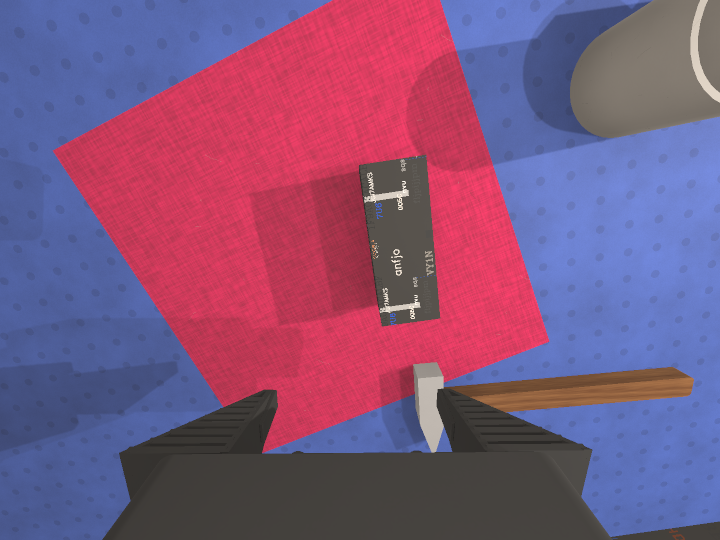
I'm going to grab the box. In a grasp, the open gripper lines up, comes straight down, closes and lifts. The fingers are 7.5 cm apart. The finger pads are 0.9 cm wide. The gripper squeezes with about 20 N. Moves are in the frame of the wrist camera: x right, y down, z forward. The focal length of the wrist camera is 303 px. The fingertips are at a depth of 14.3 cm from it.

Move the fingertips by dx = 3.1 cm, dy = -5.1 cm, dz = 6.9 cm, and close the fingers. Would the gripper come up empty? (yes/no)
no

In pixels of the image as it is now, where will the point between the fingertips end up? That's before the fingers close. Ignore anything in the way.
[402, 283]

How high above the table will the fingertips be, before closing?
4.6 cm

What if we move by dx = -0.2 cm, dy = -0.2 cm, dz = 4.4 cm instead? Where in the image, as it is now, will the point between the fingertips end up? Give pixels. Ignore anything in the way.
[355, 364]

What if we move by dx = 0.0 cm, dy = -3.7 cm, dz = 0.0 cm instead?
[357, 319]
